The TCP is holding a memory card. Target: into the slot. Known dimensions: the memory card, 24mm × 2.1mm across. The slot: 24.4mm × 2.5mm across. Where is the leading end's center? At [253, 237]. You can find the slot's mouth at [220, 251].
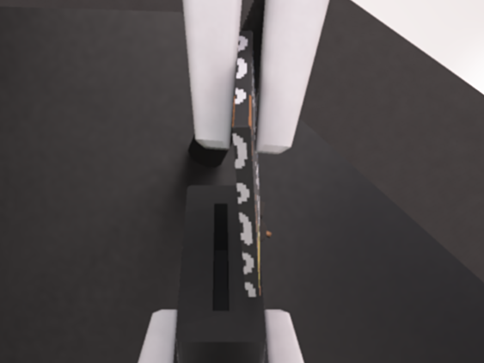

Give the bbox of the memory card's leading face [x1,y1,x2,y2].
[246, 189, 259, 297]
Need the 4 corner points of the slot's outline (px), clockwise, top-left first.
[214, 203], [227, 203], [229, 311], [212, 311]
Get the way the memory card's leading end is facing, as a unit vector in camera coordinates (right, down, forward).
[0.08, 0.77, 0.63]
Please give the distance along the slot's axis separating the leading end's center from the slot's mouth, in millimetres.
2.4 mm
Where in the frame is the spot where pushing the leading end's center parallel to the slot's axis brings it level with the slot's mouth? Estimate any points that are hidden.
[252, 247]
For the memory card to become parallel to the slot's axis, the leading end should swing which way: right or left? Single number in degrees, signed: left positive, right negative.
+4
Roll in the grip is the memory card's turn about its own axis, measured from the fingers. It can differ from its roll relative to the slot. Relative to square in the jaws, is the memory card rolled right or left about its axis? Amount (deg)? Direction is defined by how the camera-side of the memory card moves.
0°
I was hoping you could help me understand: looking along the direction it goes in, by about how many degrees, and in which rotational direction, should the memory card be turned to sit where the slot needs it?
3° counterclockwise
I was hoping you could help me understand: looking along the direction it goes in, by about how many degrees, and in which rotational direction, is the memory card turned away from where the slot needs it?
3° clockwise
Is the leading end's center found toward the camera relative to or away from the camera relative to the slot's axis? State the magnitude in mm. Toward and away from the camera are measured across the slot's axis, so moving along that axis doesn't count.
Away, 1.1 mm
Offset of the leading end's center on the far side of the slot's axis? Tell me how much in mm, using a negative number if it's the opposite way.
+1.1
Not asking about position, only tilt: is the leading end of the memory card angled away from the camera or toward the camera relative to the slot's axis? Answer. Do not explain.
Away
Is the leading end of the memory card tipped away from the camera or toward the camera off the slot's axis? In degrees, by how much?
Away, 3°
